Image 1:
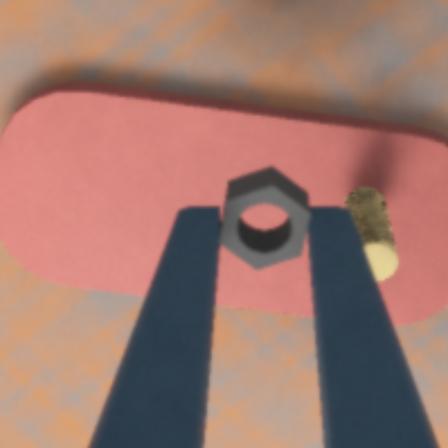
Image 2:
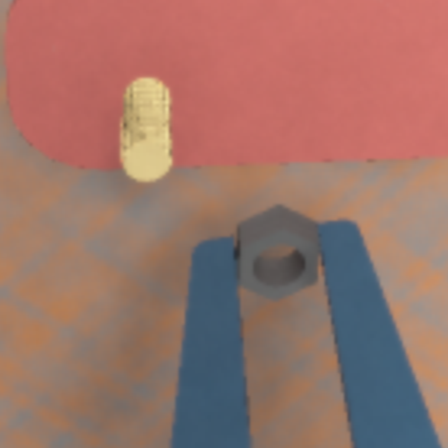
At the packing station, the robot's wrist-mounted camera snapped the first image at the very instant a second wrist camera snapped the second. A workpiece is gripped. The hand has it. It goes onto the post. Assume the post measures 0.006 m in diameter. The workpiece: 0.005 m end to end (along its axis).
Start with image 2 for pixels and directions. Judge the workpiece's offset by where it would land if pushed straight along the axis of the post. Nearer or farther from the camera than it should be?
farther
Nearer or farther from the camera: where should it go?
nearer
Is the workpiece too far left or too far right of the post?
right
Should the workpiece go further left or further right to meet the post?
left
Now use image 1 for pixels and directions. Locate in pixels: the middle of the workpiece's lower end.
(264, 205)
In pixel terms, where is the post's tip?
(375, 262)
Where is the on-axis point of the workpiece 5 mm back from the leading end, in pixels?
(264, 228)
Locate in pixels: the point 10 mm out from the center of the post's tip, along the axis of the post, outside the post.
(384, 311)
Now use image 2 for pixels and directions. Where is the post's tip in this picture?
(147, 162)
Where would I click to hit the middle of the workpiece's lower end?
(275, 238)
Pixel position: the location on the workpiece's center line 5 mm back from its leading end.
(279, 265)
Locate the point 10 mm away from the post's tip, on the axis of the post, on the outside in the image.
(147, 214)
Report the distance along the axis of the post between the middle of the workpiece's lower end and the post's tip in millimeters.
5 mm
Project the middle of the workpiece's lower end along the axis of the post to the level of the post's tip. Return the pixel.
(272, 214)
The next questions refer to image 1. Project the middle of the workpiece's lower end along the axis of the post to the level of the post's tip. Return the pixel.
(265, 186)
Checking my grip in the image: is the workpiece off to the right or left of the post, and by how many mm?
Left, 13 mm
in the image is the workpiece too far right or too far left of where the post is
too far left
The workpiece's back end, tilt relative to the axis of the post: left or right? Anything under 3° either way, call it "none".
none
